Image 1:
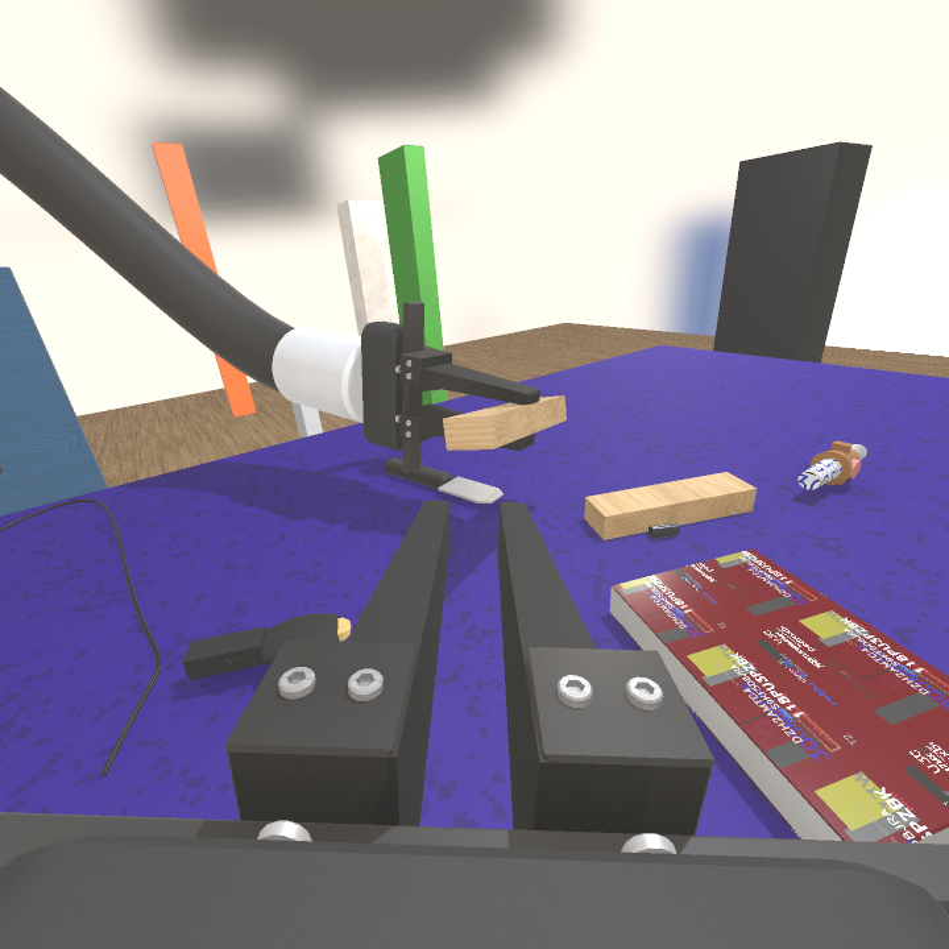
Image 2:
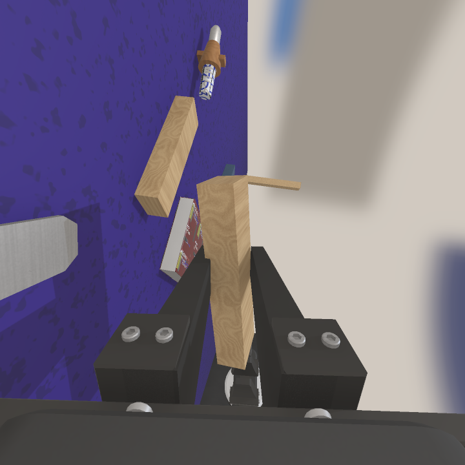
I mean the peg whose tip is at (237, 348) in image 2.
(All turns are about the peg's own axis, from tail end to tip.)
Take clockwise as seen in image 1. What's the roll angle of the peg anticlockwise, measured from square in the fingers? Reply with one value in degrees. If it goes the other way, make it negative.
15
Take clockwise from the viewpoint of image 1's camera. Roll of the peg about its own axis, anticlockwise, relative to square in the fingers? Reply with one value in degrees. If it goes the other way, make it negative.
15
